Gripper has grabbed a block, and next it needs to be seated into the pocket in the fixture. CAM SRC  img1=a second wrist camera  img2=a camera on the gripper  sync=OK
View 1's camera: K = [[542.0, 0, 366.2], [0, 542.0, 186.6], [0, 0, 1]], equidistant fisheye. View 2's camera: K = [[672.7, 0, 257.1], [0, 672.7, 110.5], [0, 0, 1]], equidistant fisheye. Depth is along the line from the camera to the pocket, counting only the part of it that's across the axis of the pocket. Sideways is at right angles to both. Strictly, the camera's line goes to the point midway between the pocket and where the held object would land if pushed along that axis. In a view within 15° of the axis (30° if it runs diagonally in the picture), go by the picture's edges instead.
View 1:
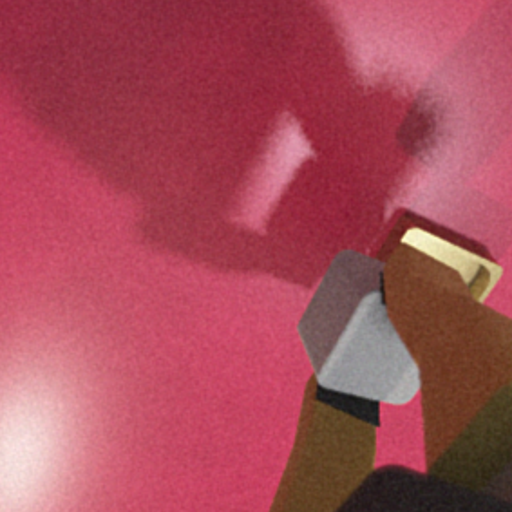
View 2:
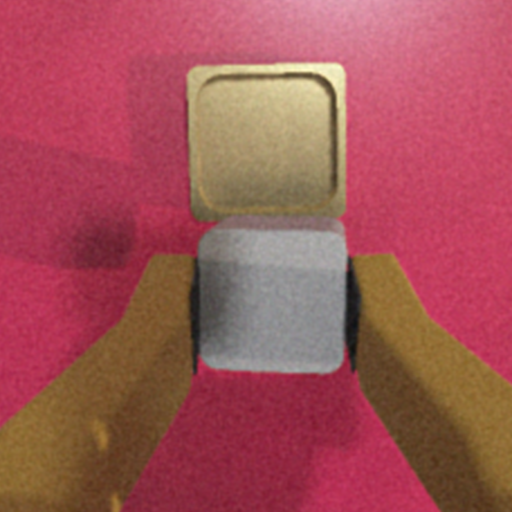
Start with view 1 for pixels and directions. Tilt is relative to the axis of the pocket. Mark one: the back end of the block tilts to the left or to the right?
right
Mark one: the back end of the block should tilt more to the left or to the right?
left
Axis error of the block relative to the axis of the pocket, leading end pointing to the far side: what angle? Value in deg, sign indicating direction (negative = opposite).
0
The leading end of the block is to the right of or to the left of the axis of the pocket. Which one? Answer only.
left
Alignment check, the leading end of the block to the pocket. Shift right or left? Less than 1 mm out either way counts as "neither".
right
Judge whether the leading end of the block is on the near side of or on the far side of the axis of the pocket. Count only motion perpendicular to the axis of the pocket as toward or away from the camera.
near side
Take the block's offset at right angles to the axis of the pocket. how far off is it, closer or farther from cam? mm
closer, 21.9 mm
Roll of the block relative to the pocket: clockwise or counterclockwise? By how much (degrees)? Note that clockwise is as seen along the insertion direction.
1 deg clockwise
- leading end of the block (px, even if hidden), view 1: (359, 305)
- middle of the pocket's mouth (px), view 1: (429, 296)
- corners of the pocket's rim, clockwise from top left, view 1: (412, 233), (498, 271), (442, 350), (357, 321)
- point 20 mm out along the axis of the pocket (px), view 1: (447, 330)
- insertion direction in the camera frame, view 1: [-0.18, -0.37, 0.91]
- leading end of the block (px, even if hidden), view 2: (281, 278)
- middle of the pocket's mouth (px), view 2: (267, 143)
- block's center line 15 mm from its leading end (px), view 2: (275, 292)
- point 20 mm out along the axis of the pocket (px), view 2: (269, 152)
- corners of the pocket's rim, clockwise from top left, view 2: (195, 74), (336, 71), (338, 210), (199, 213)
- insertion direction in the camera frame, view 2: [0.00, -0.05, 1.00]
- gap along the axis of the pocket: 19.7 mm
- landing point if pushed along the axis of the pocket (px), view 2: (278, 256)
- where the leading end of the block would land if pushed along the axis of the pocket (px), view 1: (349, 271)
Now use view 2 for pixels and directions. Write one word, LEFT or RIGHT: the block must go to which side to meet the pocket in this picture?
LEFT
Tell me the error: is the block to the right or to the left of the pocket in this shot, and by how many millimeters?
To the right, 2.9 millimeters
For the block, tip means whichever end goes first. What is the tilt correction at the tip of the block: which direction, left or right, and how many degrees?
Left, 7°
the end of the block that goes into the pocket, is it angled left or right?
right
